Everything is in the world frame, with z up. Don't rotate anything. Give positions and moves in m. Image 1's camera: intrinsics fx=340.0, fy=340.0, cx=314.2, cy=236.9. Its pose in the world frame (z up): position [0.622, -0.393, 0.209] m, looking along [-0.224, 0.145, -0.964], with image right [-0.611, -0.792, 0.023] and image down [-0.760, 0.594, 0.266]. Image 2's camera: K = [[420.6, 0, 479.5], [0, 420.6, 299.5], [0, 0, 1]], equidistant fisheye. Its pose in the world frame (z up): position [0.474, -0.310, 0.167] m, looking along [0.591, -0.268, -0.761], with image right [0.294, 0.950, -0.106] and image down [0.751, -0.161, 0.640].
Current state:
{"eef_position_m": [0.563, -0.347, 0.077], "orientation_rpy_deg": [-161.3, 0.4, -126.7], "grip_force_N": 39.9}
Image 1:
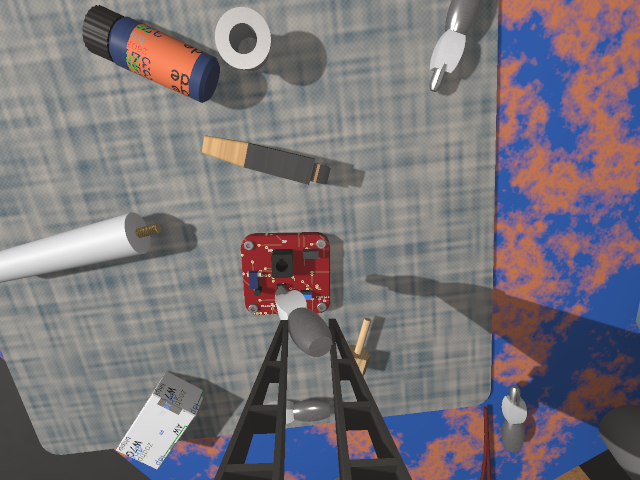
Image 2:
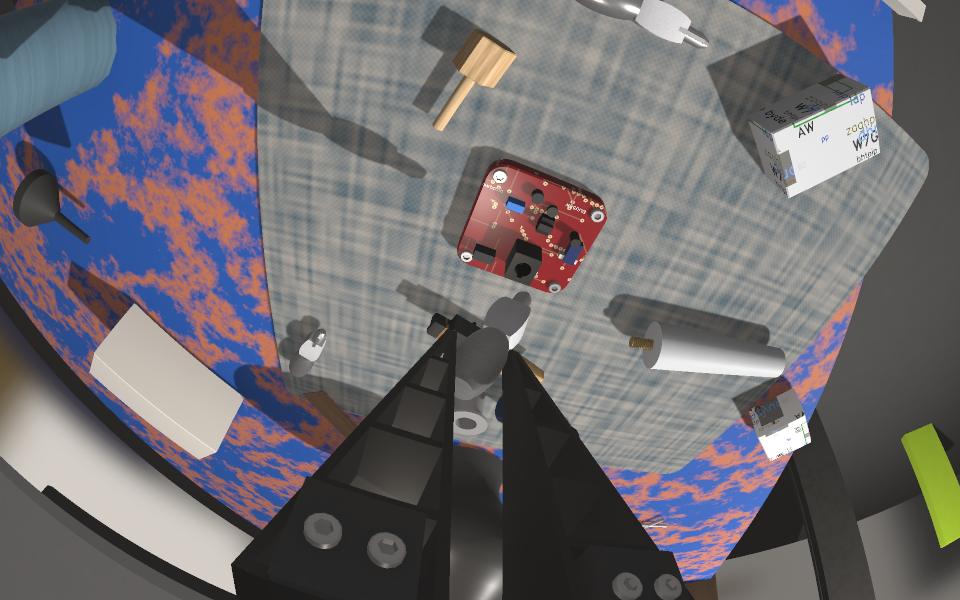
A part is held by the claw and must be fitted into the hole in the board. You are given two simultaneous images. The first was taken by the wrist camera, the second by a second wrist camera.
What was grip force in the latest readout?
39.9 N
